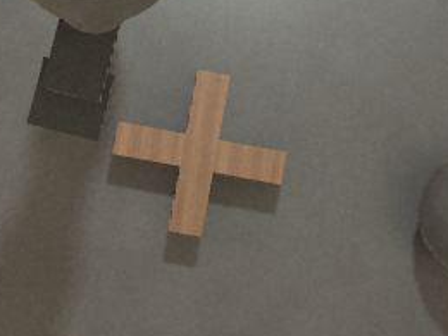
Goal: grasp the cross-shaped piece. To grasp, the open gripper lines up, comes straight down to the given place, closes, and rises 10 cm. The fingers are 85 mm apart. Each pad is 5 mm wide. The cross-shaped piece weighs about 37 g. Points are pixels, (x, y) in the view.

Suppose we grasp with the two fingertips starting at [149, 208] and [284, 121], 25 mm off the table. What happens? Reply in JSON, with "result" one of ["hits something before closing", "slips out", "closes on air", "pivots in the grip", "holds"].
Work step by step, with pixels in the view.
Way in: clear.
Between the pads: nothing. They close 3 mm short of it.
Answer: {"result": "closes on air"}
